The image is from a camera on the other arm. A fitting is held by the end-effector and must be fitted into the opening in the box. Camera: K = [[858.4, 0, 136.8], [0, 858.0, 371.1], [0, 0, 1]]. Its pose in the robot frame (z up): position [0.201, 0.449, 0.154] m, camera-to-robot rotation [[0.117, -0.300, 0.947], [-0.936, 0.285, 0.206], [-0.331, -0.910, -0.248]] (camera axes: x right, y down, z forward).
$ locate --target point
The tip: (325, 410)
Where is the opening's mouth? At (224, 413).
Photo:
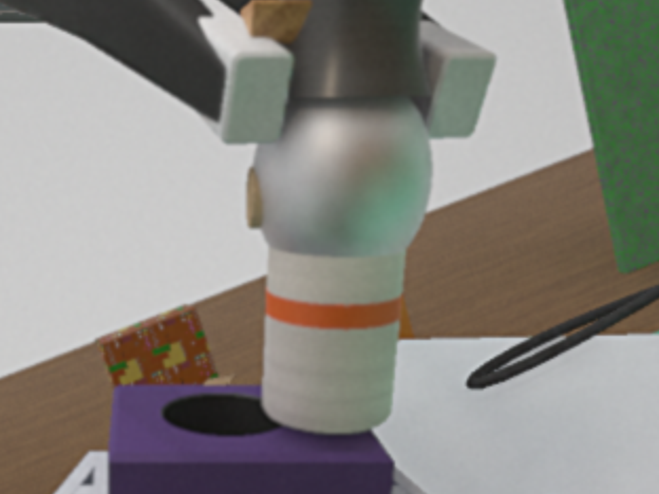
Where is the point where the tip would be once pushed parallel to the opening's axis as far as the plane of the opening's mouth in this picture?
(325, 424)
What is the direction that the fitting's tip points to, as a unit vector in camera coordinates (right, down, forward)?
[0.01, 0.95, 0.30]
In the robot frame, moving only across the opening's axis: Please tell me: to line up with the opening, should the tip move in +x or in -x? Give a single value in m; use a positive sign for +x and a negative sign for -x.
0.0032
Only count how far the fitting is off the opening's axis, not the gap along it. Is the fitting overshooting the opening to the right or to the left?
right
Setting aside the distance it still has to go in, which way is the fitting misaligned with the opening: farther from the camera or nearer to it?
Nearer
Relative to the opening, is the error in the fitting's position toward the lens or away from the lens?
Toward the lens
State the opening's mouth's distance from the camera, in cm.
13.3 cm
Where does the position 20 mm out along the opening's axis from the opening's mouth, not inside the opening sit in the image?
(228, 285)
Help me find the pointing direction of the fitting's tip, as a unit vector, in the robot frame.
[0.00, 0.32, -0.95]
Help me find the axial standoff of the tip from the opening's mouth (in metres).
0.0022
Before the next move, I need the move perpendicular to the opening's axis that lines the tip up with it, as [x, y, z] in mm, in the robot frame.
[3.2, 14.1, 5.0]
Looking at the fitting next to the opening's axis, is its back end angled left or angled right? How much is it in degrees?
0.5 deg left
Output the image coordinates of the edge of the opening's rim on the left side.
(162, 409)
